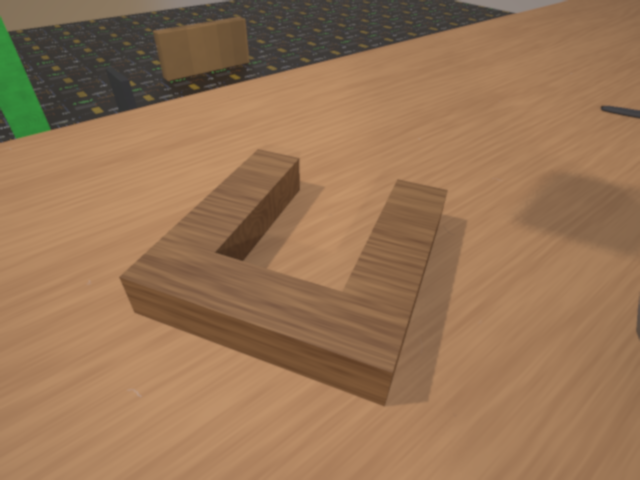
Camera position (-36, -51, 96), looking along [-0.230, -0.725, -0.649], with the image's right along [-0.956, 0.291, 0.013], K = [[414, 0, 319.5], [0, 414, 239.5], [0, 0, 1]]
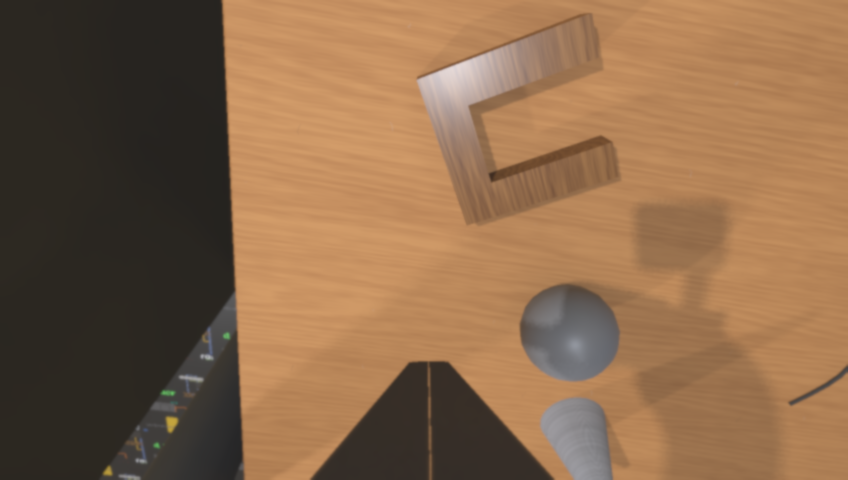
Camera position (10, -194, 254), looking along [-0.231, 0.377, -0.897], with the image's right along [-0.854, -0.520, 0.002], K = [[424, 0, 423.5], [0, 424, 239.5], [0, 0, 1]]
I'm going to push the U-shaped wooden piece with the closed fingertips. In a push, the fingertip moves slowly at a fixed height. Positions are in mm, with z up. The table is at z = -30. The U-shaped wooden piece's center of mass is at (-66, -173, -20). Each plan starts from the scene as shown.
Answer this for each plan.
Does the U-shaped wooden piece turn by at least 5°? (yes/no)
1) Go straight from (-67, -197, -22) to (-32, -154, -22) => yes
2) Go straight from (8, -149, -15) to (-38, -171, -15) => yes
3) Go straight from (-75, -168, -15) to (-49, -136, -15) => yes
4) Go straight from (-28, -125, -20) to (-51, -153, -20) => no
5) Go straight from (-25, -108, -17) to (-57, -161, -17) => no
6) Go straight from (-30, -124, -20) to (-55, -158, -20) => no
